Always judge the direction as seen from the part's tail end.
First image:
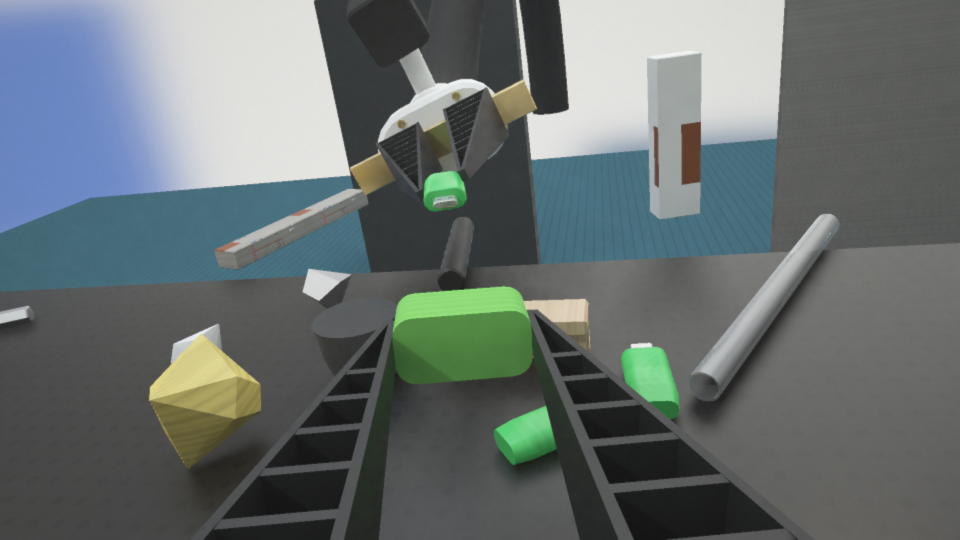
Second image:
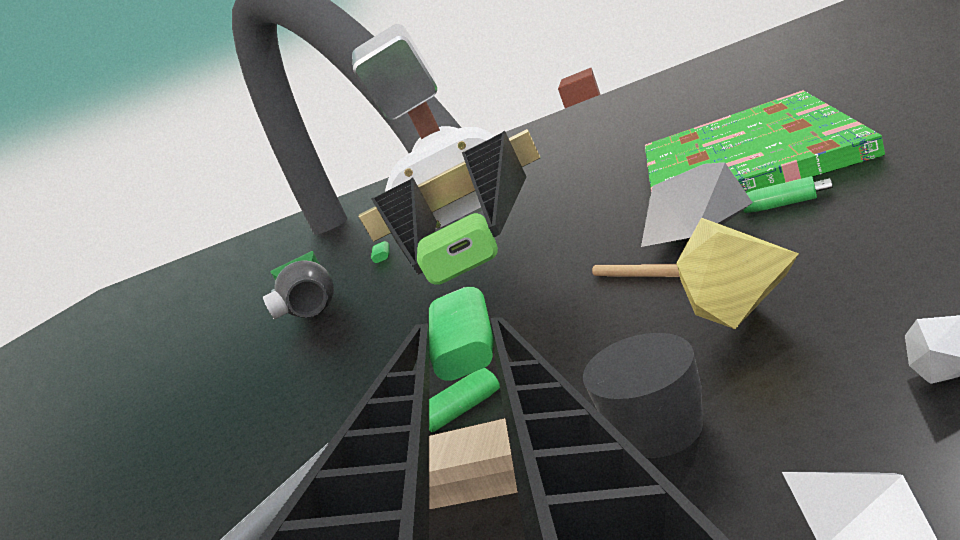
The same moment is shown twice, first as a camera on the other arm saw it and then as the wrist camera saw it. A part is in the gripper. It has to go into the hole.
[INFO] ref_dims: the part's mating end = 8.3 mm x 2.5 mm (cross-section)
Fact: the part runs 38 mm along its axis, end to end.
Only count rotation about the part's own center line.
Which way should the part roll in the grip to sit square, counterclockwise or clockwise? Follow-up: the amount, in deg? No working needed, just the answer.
18 deg clockwise

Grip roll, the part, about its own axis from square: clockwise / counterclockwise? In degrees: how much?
18 deg counterclockwise
